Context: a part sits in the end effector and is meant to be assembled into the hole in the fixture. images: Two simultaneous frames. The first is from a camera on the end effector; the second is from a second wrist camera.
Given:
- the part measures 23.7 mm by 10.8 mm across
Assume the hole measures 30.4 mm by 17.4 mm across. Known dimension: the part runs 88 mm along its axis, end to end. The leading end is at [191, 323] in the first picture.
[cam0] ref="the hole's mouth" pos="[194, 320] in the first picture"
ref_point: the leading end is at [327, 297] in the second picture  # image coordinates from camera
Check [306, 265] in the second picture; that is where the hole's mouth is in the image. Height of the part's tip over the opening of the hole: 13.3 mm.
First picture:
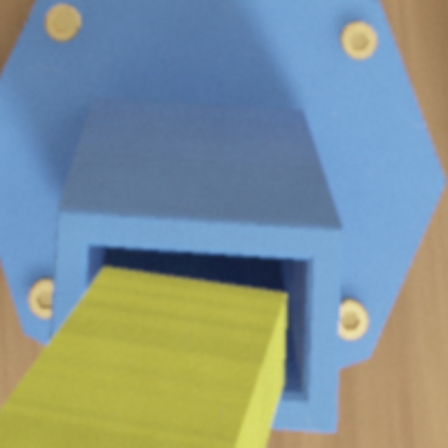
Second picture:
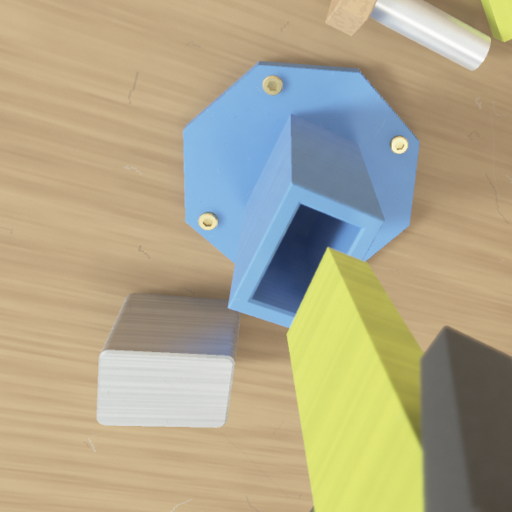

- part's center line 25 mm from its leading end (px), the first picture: [145, 417]
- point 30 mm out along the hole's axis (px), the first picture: [194, 430]
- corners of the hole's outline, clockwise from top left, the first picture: [87, 246], [308, 261], [303, 395], [80, 379]
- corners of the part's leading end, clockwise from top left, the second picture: [327, 246], [367, 261], [326, 346], [286, 333]
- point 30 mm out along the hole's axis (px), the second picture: [310, 335]
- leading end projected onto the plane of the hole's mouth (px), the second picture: [324, 269]
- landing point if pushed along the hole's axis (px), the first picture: [192, 282]
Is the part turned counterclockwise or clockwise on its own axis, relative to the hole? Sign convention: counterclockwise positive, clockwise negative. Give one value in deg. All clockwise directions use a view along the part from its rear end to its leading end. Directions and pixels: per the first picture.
0.0
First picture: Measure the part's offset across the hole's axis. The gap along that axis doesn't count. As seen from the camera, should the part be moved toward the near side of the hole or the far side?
far
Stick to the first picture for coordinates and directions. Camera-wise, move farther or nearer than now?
Farther
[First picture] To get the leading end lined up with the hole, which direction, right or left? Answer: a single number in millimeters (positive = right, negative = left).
0.4
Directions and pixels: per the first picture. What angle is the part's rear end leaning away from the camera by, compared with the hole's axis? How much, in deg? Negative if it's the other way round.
0.2
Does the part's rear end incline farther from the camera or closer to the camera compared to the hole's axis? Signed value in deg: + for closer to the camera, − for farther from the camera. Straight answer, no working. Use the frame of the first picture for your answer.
-0.2
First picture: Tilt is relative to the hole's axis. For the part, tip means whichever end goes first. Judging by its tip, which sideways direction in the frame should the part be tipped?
Left
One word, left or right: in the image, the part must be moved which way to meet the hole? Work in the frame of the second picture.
left
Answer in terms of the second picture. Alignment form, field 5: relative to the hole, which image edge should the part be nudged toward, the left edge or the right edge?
Left edge
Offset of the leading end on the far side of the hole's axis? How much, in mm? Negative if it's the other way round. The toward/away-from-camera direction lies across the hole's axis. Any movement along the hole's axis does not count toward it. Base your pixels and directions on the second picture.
1.9
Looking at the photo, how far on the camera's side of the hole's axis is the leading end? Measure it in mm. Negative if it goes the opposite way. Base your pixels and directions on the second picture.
-1.9
